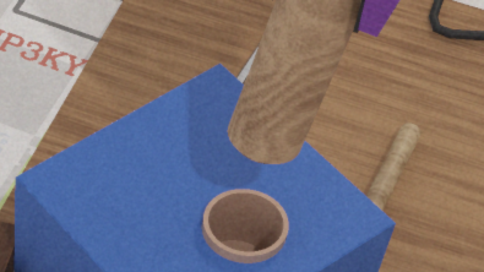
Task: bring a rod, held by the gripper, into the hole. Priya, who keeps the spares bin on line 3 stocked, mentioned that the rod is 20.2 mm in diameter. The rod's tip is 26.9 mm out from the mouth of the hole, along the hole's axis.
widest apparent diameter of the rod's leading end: 61 px
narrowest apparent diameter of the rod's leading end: 38 px
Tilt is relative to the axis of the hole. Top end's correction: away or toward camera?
toward
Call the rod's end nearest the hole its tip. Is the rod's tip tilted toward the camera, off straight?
Yes.
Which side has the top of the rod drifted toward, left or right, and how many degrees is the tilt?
Right, 8°
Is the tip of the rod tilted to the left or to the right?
The tip is tilted to the left.
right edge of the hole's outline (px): [283, 229]
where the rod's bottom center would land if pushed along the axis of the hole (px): [247, 206]
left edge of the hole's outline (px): [208, 214]
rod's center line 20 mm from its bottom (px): [285, 86]
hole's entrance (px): [245, 221]
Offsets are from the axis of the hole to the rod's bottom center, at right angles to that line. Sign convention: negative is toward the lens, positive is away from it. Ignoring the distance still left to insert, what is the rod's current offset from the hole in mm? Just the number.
5.6
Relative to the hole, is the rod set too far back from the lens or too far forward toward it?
Too far back from the lens, 5.6 mm.
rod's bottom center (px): [262, 143]
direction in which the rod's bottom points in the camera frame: [-0.15, 0.63, 0.76]
